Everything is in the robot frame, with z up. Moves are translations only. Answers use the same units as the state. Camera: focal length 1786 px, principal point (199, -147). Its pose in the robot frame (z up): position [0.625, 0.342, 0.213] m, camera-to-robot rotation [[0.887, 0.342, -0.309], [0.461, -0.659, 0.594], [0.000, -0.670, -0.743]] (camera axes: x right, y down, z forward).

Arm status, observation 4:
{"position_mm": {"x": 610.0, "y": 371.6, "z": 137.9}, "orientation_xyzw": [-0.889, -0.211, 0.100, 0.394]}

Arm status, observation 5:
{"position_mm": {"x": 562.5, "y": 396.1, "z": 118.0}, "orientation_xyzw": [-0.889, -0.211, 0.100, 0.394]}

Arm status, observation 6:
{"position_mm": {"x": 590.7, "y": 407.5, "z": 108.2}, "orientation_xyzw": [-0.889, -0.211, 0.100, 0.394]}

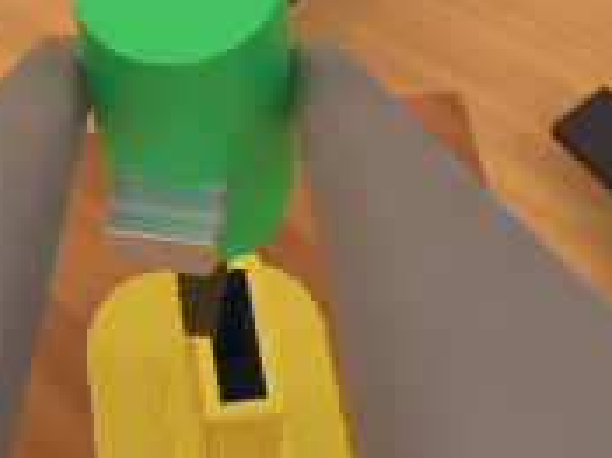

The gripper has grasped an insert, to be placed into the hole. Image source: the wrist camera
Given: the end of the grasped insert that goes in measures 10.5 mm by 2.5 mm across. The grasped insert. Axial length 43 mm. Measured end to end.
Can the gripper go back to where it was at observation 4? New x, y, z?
{"x": 610.0, "y": 371.6, "z": 137.9}

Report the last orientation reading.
[-0.889, -0.211, 0.100, 0.394]

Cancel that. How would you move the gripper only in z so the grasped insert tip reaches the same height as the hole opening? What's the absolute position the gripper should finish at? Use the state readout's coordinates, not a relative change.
{"x": 590.7, "y": 407.5, "z": 100.1}
